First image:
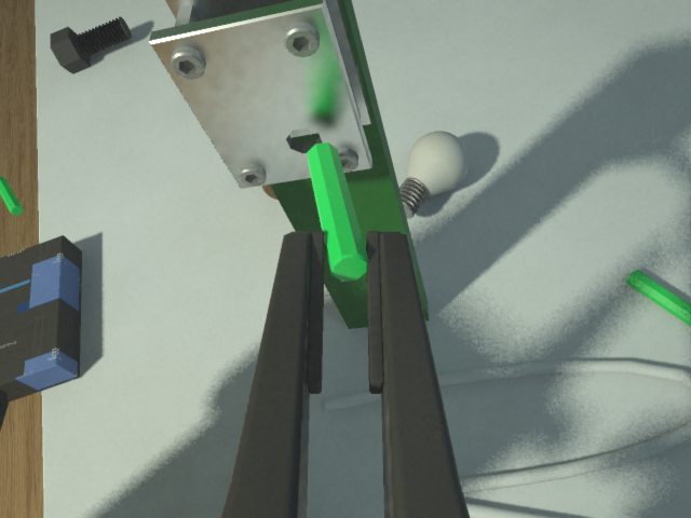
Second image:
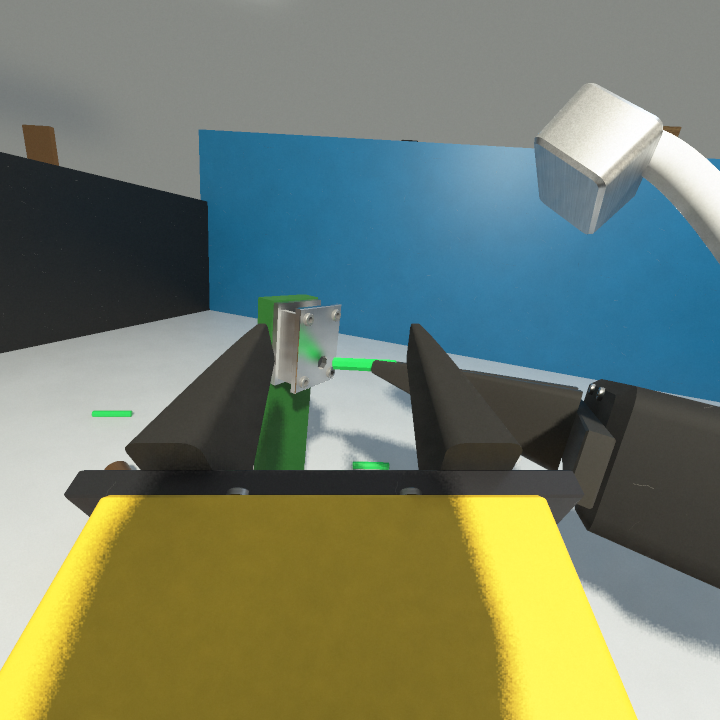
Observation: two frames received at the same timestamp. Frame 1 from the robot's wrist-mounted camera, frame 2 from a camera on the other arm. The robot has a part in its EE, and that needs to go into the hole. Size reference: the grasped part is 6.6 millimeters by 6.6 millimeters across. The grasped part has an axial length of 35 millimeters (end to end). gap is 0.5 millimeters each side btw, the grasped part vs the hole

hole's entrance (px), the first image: (304,141)
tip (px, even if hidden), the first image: (322,155)
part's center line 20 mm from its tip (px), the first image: (336,213)
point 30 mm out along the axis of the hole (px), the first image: (298,253)
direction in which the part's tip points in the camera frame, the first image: [-0.17, -0.69, 0.70]
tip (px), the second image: (334,363)
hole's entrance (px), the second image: (322,362)
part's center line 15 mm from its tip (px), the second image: (359,364)
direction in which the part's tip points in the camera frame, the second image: [-0.93, -0.04, 0.35]
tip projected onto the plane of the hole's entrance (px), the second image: (327,361)
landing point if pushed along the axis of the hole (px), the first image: (322,137)
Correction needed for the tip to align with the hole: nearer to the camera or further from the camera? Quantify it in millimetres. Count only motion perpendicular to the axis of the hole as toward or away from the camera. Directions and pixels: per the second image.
4.0 mm nearer
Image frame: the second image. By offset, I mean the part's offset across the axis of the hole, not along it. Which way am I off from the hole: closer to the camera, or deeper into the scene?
Deeper into the scene.
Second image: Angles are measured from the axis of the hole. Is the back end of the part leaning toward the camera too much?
No
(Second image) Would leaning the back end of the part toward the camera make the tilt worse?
No
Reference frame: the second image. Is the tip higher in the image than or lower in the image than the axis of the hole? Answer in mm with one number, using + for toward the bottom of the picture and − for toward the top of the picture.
-1.8
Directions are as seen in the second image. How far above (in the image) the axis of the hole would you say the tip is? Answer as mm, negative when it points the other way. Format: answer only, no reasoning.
1.8
